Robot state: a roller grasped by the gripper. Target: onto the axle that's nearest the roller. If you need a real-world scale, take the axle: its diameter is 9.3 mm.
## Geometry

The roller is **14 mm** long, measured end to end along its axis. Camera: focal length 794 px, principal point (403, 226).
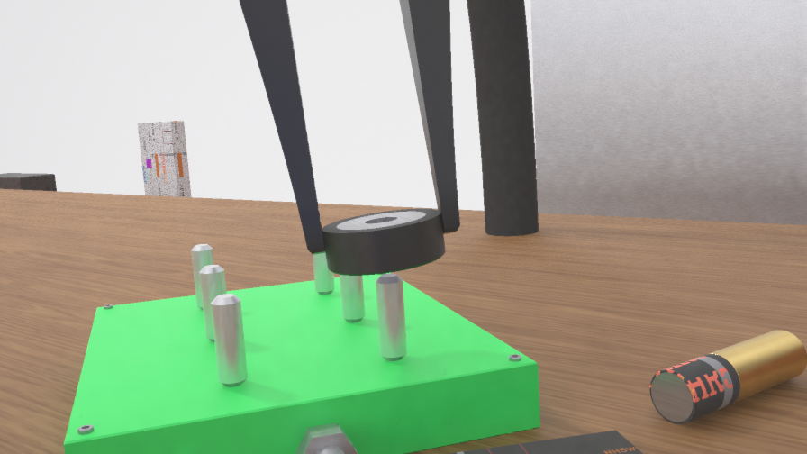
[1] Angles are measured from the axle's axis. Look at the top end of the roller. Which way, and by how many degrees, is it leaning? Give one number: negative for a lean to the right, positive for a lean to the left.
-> +5°
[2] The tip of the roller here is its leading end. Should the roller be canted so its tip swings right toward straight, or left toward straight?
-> Left
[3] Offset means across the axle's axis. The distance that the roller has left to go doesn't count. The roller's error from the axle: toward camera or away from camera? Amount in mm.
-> Away from camera, 3.0 mm.
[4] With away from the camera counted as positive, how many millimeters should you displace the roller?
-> -3.0 mm
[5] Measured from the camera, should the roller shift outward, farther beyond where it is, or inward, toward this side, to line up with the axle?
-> Inward
